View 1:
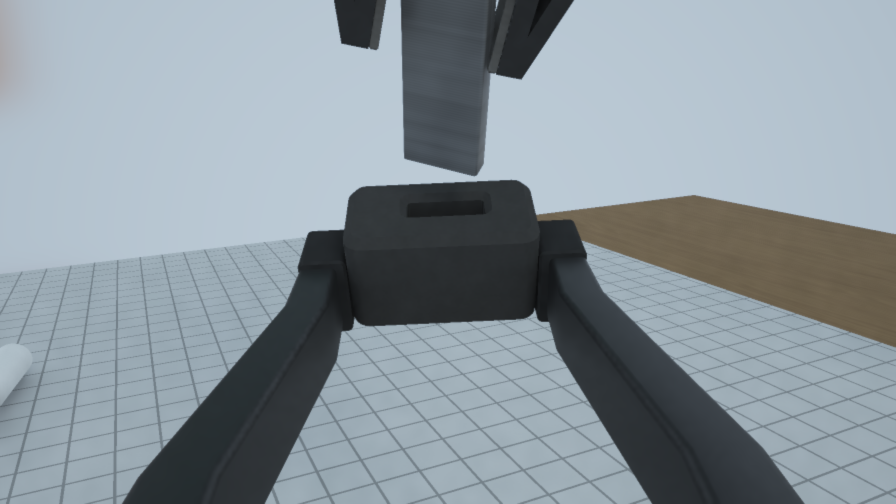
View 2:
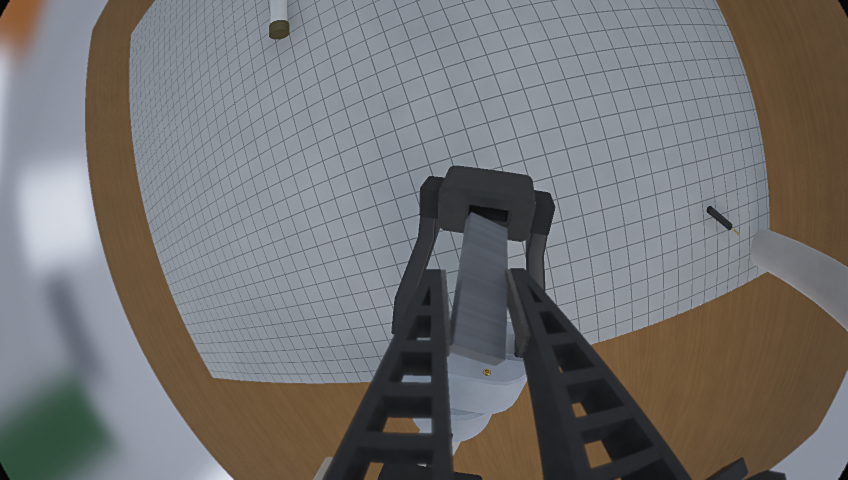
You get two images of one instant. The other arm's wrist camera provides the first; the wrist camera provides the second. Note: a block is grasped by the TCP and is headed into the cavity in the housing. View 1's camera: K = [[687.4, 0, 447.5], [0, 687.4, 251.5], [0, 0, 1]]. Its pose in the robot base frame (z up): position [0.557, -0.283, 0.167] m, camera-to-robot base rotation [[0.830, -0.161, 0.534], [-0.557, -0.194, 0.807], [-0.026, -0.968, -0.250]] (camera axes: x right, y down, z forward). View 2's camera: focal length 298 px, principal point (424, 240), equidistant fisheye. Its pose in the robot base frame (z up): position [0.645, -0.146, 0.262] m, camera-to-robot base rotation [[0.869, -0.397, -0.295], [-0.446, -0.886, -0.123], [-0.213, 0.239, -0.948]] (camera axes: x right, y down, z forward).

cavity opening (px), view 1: (445, 203)
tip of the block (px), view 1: (443, 160)
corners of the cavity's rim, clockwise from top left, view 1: (406, 197), (483, 194), (485, 210), (406, 213)
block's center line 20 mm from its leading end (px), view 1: (446, 72)
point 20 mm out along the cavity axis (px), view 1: (442, 119)
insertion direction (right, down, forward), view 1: [0.03, 0.78, 0.62]
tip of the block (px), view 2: (486, 225)
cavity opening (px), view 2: (487, 215)
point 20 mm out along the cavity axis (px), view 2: (483, 245)
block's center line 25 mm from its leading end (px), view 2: (483, 275)
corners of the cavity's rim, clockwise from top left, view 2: (468, 206), (509, 212), (506, 224), (467, 218)
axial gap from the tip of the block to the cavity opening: 9.6 mm
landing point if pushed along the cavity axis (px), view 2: (488, 211)
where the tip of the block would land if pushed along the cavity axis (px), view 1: (445, 199)
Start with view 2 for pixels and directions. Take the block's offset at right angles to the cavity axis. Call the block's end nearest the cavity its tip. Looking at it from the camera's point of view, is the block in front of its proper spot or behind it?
front
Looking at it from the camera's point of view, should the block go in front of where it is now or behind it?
behind
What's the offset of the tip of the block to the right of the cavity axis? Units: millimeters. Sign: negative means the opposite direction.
0.0
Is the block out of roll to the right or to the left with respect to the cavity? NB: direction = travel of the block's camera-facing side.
right
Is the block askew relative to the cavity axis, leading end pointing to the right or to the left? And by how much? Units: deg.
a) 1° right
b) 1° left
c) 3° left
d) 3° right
c
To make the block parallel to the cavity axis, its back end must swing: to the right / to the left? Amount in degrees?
3° left
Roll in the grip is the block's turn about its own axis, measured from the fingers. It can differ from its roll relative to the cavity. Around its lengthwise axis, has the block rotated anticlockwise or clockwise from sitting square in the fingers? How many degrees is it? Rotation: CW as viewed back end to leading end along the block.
21° clockwise
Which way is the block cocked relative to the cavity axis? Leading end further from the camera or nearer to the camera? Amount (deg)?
5° nearer
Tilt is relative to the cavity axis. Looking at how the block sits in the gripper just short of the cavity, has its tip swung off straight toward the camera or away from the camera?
Its tip has swung 5° toward the camera.
